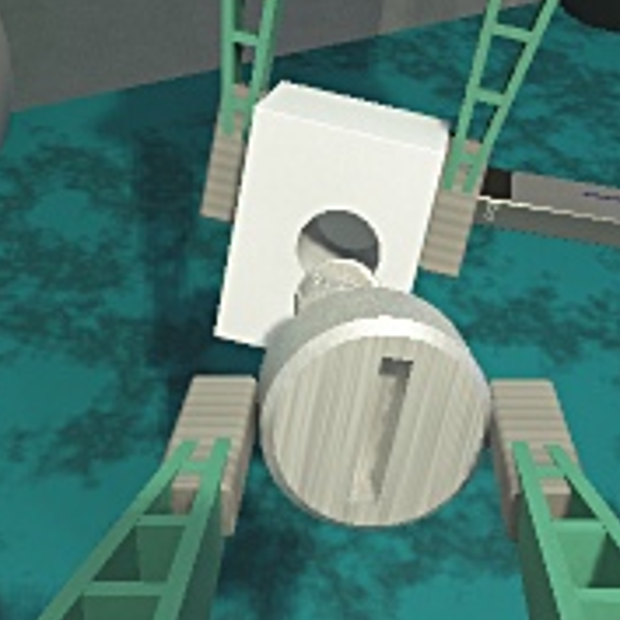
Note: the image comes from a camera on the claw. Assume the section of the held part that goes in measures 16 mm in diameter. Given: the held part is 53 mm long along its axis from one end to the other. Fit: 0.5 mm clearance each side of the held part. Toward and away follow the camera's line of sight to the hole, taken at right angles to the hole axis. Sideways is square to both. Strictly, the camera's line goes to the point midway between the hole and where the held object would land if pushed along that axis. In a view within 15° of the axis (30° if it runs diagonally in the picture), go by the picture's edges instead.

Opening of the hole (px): (338, 250)
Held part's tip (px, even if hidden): (338, 300)
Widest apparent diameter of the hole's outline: 85 px
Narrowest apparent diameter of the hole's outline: 80 px
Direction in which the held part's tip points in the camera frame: [-0.12, -0.35, 0.93]
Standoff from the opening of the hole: 30 mm
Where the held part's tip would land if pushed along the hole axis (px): (357, 248)
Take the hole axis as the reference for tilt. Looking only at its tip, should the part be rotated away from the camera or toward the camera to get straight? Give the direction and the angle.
Toward the camera, 6°
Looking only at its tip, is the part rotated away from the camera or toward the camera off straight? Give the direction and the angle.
Away from the camera, 6°
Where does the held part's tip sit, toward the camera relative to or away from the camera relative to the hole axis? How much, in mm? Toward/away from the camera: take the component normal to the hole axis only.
2 mm toward
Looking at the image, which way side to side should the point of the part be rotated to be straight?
Right
